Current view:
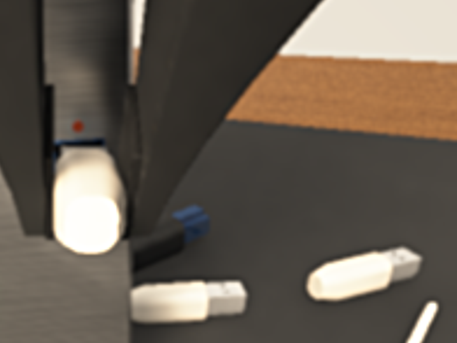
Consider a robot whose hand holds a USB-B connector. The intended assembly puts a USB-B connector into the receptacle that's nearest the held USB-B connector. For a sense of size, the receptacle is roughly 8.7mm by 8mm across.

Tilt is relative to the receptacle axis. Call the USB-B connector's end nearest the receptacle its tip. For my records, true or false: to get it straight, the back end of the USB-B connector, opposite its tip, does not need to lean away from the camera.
False

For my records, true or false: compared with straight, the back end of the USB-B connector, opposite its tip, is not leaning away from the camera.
True

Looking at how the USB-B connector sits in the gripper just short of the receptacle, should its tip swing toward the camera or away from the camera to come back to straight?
Its tip should swing 8° toward the camera.
